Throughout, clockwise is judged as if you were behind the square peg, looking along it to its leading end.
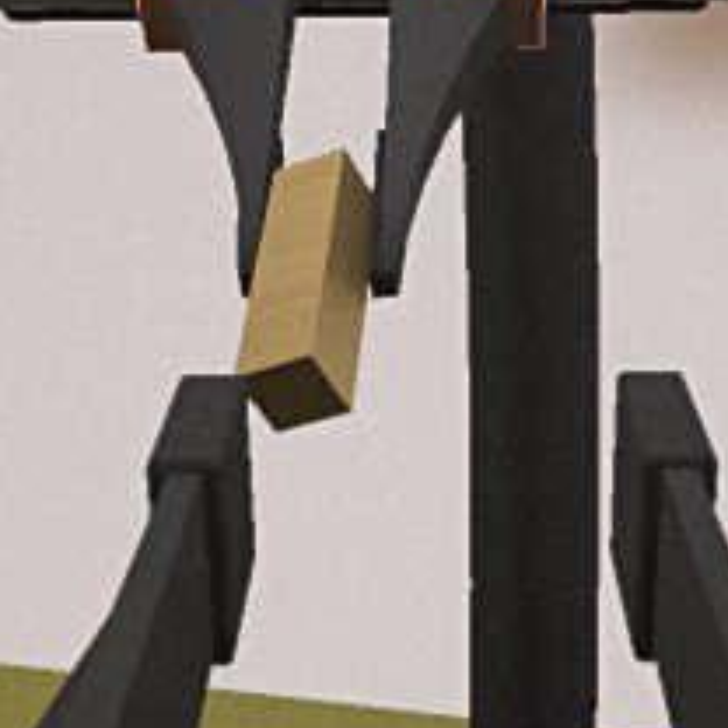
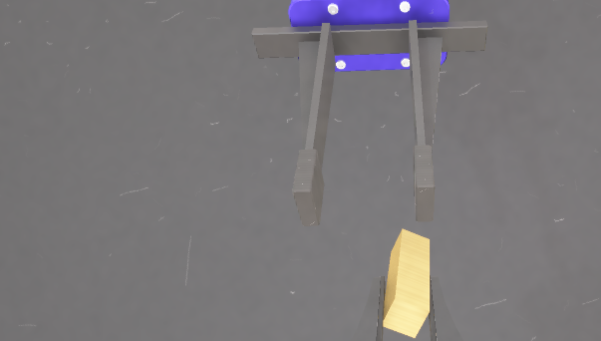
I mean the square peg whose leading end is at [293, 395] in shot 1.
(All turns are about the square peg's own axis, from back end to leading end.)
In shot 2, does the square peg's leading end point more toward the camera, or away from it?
Away
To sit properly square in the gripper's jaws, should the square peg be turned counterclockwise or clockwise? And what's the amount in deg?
23.8° counterclockwise
